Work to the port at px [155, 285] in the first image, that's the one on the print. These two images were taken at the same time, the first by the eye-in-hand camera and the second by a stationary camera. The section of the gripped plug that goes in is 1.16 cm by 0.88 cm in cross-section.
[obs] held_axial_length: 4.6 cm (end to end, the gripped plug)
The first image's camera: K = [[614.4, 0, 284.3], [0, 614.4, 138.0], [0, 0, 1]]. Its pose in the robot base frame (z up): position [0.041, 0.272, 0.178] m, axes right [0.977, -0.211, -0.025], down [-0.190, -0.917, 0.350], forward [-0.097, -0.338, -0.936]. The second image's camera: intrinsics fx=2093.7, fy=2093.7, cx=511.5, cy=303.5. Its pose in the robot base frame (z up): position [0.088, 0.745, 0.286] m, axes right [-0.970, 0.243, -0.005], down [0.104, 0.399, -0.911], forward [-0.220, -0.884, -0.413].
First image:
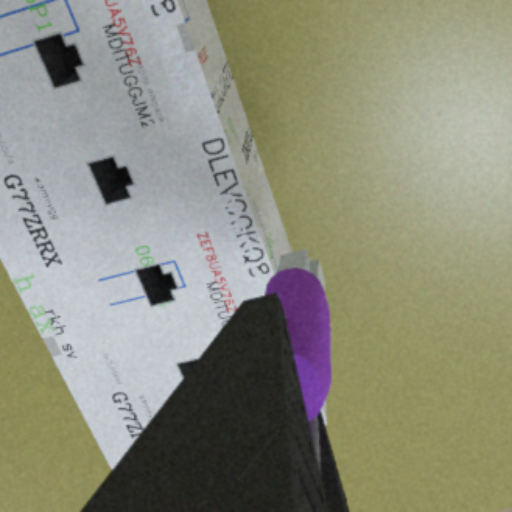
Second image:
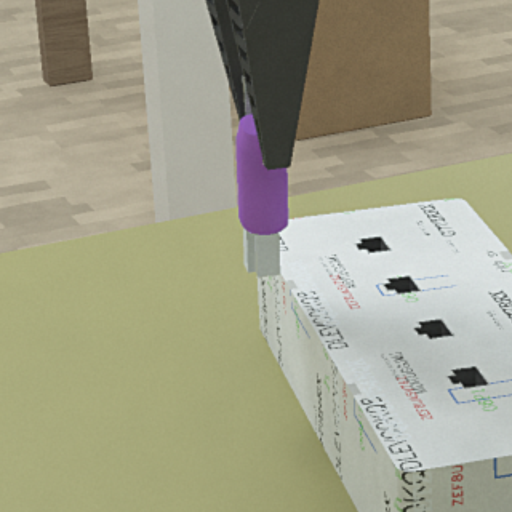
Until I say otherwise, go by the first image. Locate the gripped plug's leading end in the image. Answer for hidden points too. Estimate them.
[299, 272]

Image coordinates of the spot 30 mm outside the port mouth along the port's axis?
[125, 360]

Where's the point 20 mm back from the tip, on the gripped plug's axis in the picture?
[296, 314]

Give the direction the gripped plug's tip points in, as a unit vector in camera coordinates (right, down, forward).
[0.06, -0.24, 0.97]

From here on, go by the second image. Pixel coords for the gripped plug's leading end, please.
[264, 266]

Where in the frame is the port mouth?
[403, 285]

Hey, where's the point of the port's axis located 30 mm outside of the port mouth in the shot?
[401, 190]

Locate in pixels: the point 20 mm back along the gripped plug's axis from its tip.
[263, 205]

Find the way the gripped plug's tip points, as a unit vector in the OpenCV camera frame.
[-0.04, 0.86, 0.52]

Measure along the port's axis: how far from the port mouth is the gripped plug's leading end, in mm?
11.9 mm

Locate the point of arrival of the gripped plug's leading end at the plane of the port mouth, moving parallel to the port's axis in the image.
[267, 304]

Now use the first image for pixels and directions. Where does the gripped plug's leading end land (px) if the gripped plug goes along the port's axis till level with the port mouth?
[300, 247]

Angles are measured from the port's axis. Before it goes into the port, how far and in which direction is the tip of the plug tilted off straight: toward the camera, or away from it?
6° away from the camera

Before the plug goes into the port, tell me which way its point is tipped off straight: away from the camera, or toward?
Away

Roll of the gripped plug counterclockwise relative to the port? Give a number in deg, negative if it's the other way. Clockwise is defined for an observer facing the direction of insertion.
0

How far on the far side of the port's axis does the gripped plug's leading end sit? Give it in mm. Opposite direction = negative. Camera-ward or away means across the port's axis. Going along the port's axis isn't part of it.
-20.3

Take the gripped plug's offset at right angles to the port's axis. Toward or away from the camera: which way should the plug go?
Away from the camera

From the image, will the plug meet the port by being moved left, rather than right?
Yes

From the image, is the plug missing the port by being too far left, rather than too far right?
No

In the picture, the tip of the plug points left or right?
right

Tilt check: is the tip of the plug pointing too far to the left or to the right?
right

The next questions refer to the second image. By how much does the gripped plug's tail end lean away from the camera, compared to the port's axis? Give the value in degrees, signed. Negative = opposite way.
-7

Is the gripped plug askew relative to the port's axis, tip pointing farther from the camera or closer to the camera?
farther
